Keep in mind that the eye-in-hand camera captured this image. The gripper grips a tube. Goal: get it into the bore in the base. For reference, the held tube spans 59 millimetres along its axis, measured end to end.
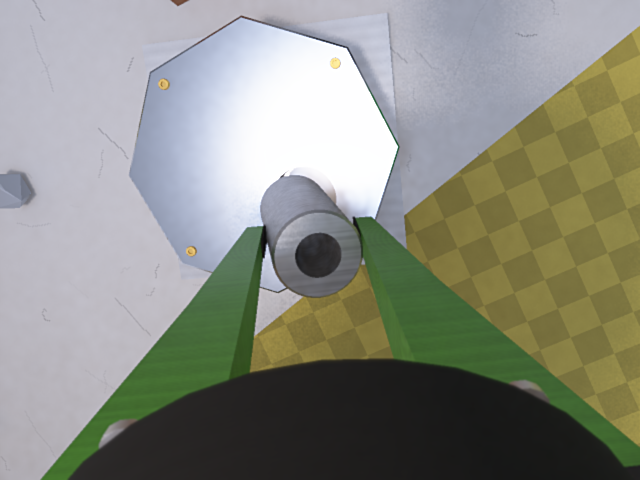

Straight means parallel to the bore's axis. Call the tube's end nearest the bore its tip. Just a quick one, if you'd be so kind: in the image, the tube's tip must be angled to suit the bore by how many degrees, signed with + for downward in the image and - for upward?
+4°

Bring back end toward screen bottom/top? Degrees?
Toward screen top, 4°

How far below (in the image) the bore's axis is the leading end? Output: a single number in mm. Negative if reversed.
1

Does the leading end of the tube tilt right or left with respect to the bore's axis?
left

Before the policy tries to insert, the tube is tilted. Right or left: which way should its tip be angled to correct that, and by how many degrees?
Right, 15 degrees

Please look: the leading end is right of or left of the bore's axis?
left

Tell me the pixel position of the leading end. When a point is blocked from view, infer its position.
(294, 208)

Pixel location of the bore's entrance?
(303, 199)

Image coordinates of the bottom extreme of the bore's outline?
(304, 231)

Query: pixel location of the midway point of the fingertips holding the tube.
(309, 228)

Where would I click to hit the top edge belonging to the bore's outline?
(303, 166)

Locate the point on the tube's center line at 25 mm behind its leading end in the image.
(302, 224)

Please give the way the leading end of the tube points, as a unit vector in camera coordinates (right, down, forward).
[-0.17, -0.27, 0.95]

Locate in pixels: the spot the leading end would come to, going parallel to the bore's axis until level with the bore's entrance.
(301, 200)

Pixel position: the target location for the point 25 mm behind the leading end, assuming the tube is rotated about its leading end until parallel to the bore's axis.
(283, 220)
